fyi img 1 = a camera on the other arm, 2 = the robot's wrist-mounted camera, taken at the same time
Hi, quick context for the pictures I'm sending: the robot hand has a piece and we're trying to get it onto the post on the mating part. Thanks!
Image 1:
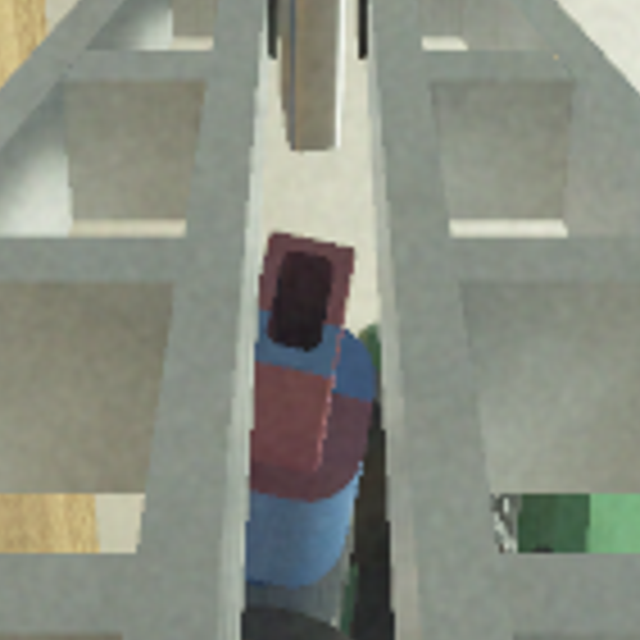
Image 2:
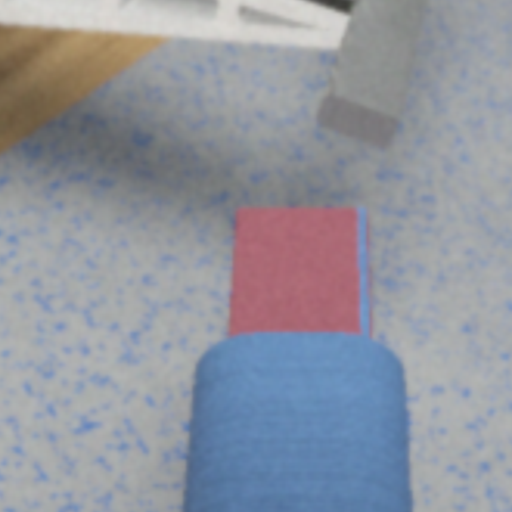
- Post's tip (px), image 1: (309, 113)
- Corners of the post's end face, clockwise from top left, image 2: (326, 91), (401, 120), (387, 151), (313, 123)
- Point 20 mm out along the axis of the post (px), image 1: (305, 259)
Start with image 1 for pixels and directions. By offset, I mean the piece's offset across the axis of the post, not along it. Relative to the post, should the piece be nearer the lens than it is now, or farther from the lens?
Farther
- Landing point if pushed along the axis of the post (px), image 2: (338, 119)
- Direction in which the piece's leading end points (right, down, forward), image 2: [0.00, -0.67, 0.75]
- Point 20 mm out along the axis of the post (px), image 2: (328, 222)
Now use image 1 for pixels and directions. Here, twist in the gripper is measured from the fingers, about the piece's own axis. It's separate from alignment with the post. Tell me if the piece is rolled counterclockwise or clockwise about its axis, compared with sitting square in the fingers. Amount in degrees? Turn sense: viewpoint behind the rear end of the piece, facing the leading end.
0°
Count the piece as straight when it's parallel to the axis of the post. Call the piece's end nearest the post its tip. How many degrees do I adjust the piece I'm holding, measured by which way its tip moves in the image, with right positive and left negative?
-4°
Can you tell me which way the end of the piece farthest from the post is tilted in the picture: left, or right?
Left
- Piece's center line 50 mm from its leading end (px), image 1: (272, 504)
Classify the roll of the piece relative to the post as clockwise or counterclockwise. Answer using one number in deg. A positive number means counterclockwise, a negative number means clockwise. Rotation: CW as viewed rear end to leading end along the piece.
+18
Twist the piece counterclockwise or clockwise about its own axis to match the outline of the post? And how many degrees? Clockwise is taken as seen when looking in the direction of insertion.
Clockwise, 18°
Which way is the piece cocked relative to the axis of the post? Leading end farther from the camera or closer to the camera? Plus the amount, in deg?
Closer, 11°
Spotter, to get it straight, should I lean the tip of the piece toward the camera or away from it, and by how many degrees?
Away from the camera, 11°
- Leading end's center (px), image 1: (301, 299)
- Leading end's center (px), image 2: (302, 237)
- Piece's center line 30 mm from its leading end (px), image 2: (298, 464)
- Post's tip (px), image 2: (357, 121)
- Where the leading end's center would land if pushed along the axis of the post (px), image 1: (304, 131)
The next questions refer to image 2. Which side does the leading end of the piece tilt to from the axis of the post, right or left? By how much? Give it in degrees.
Left, 11°
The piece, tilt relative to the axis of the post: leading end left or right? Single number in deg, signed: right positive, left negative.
-11
